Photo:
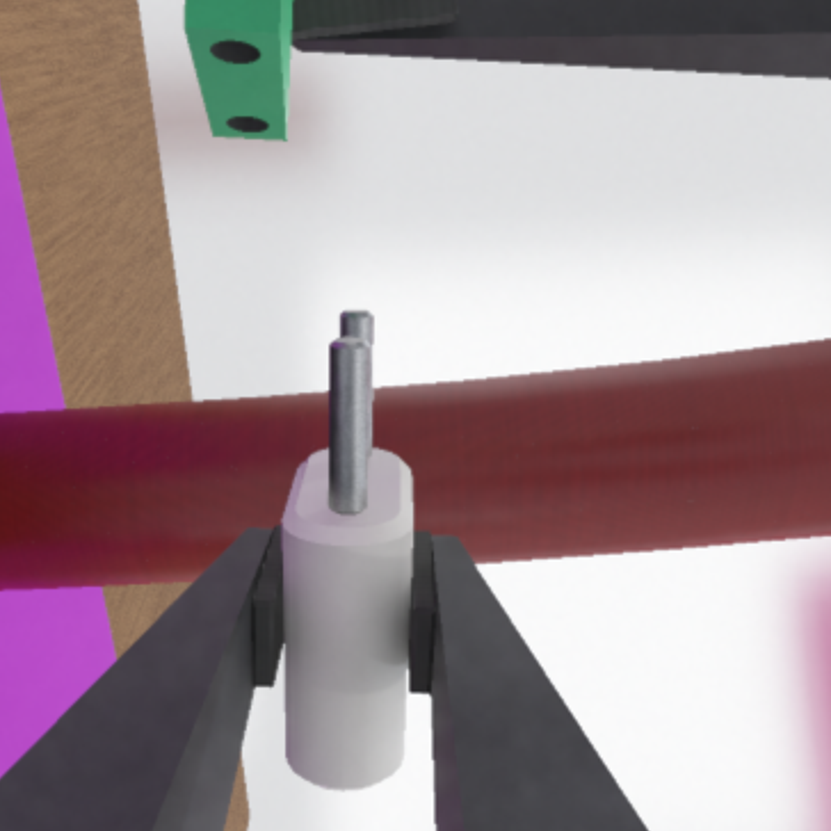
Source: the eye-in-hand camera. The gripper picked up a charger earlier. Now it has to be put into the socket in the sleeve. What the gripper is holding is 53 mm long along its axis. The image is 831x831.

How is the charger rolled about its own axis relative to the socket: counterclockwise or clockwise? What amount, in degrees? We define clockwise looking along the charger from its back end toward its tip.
counterclockwise, 4.2°

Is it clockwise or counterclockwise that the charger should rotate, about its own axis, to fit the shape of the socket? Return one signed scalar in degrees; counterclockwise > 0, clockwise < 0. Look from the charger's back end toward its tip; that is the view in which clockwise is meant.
-4.2

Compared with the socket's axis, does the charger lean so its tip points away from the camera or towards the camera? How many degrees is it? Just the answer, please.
towards, 20.4°

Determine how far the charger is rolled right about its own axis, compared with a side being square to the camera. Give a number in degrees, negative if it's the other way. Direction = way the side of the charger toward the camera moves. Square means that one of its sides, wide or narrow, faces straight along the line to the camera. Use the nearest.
-2.2

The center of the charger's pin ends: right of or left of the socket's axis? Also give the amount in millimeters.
right, 13.6 mm

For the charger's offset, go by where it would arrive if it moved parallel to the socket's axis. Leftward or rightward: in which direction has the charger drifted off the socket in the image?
Rightward

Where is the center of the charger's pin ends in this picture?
(353, 324)

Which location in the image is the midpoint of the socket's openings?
(242, 91)

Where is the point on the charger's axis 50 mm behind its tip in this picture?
(348, 704)

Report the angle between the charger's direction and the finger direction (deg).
89.0°

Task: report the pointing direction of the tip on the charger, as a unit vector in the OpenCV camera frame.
[0.02, -0.93, -0.36]

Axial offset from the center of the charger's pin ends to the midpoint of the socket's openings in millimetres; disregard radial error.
25.3 mm

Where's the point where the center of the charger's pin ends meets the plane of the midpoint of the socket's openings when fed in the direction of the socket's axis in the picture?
(362, 101)
